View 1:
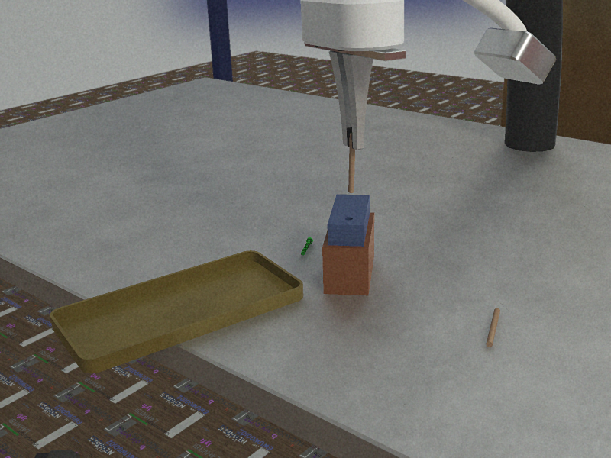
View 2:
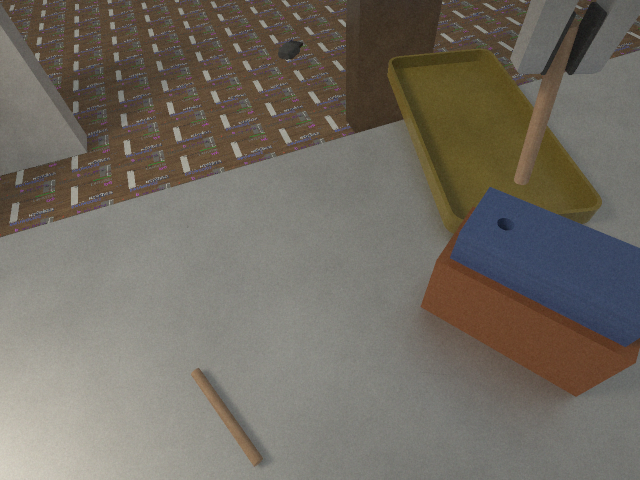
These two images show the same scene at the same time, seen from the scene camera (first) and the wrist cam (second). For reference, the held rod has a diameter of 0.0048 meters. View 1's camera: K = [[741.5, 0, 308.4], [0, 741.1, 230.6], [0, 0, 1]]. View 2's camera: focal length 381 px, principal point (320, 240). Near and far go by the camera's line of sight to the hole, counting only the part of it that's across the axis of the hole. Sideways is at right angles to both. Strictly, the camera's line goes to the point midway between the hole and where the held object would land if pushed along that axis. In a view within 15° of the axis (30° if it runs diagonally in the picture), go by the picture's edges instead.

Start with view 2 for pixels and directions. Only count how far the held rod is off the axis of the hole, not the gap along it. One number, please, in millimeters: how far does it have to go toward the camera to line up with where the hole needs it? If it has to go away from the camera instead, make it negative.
-2.4 mm
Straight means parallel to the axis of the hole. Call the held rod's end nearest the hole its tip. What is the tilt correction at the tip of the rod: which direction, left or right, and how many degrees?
Left, 7°
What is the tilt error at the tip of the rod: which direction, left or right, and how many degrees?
Right, 7°
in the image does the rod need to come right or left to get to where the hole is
right
